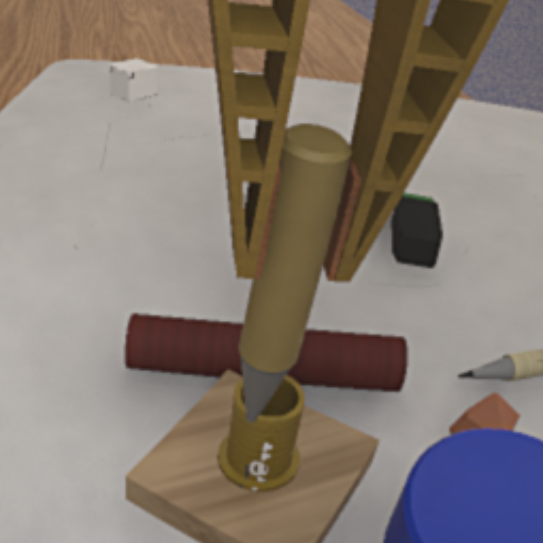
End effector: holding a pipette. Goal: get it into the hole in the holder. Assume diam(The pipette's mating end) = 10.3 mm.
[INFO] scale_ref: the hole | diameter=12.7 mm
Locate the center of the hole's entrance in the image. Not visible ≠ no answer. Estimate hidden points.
[269, 395]

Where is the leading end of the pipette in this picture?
[251, 418]

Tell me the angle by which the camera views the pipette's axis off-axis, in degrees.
40 degrees

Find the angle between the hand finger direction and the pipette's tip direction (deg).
0 degrees

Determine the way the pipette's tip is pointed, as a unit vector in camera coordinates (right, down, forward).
[-0.06, 0.78, 0.63]

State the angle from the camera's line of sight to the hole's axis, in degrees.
46 degrees

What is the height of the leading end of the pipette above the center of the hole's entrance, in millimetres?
0.2 mm

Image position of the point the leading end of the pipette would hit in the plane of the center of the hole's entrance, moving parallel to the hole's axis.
[251, 419]

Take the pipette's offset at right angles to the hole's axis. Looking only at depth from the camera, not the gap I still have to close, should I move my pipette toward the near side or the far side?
Toward the far side.

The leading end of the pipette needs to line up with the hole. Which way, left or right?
right

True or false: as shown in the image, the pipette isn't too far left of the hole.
False

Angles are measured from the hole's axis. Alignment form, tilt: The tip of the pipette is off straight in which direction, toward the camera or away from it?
The tip is off straight by 3° away from the camera.

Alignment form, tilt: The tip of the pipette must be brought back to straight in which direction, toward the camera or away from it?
The tip must be brought back 3° toward the camera.

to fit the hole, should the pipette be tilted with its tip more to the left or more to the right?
right

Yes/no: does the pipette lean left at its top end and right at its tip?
no
